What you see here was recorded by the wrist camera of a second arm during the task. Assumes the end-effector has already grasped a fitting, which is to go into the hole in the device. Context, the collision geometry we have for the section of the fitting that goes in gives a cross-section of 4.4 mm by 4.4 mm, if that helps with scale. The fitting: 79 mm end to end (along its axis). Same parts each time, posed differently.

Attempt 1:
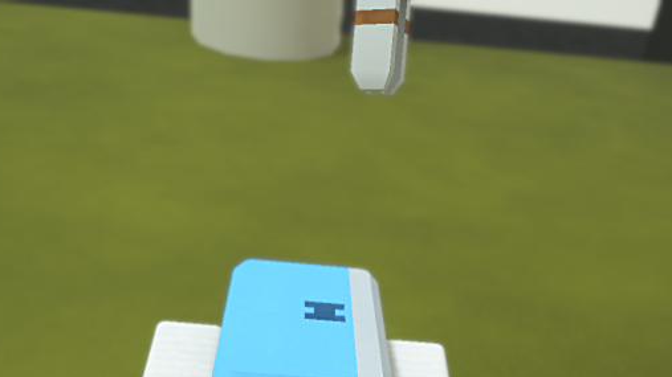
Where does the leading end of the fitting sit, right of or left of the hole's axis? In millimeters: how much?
right, 3 mm
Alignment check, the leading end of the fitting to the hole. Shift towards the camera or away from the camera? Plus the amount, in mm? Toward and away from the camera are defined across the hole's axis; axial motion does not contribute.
0 mm
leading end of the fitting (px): [376, 92]
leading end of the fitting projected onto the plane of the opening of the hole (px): [348, 314]

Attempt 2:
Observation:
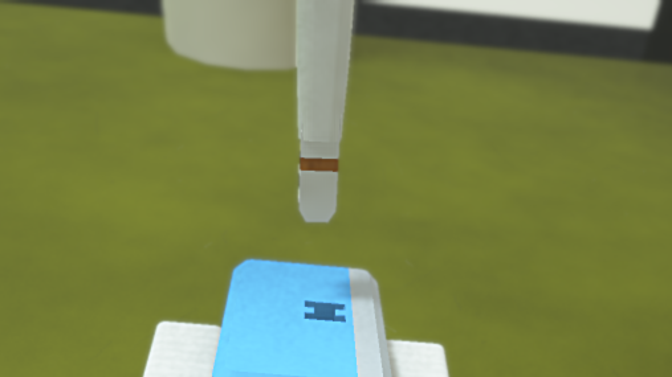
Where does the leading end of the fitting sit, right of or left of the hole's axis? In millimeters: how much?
left, 2 mm
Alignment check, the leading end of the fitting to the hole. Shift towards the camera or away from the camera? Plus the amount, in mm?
towards, 4 mm
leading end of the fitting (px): [316, 218]
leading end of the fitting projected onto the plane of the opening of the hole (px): [308, 295]

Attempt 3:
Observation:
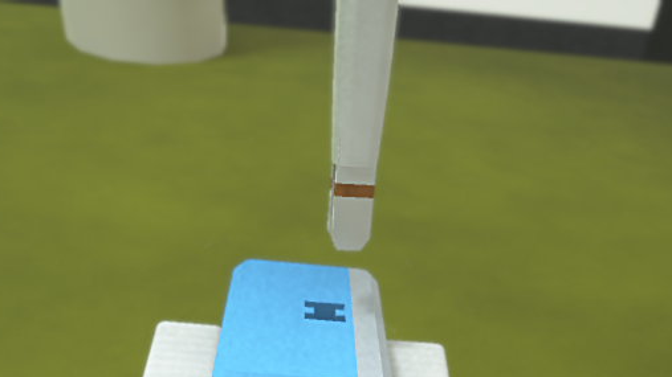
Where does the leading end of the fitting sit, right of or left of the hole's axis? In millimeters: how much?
right, 2 mm
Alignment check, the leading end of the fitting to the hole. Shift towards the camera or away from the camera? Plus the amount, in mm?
0 mm
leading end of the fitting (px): [347, 247]
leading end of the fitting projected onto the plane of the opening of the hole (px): [339, 311]

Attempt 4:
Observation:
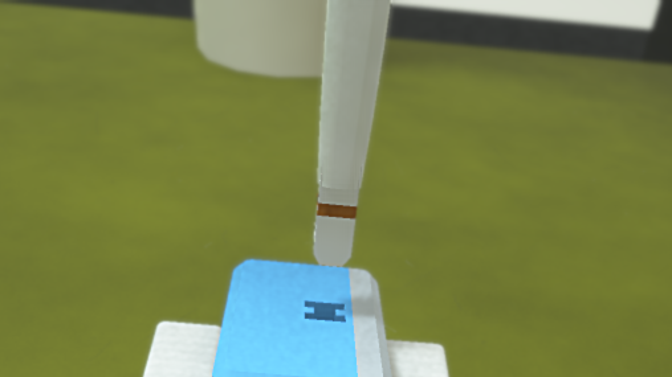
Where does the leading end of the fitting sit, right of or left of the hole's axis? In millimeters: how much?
0 mm
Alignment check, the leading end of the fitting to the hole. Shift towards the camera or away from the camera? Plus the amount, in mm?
0 mm
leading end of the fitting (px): [330, 261]
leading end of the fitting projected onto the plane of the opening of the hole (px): [325, 310]

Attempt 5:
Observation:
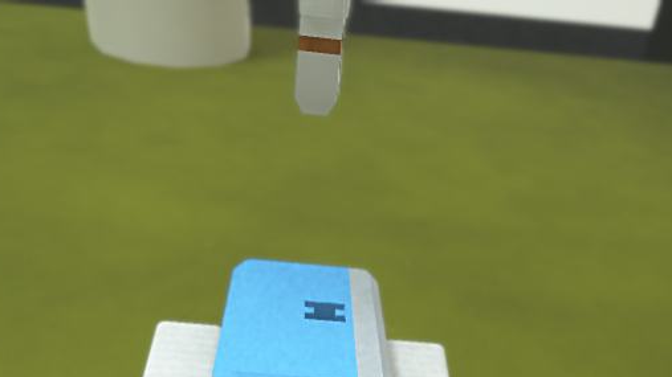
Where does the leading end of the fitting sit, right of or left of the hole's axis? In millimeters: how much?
left, 3 mm
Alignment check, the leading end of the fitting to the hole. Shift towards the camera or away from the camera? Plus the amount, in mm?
0 mm
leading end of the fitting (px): [315, 112]
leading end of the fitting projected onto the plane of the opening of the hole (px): [298, 308]
